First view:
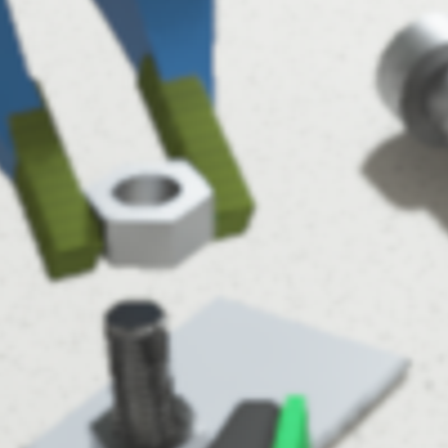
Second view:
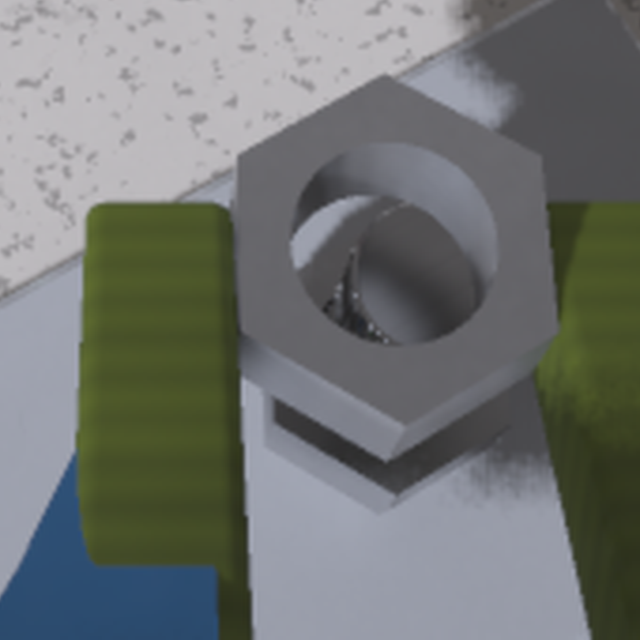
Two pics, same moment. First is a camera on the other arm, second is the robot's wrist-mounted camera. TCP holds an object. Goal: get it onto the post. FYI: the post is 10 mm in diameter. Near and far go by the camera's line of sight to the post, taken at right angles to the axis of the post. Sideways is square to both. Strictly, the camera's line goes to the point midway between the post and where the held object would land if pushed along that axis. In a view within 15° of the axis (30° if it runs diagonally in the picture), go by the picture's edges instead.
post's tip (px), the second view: (432, 276)
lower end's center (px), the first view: (150, 241)
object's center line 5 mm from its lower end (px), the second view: (386, 261)
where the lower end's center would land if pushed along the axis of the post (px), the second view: (357, 328)
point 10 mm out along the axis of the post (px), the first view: (128, 254)
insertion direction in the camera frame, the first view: [-0.03, 0.86, 0.51]

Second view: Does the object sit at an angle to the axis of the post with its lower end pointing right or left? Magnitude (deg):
right, 2°

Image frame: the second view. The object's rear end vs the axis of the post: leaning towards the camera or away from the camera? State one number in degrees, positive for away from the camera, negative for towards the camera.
+1
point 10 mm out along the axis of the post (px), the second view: (459, 228)

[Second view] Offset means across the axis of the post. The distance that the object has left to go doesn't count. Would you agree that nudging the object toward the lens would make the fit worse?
Yes

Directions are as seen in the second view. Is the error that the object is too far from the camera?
No
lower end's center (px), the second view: (376, 289)
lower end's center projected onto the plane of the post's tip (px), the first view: (155, 295)
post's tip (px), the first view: (134, 313)
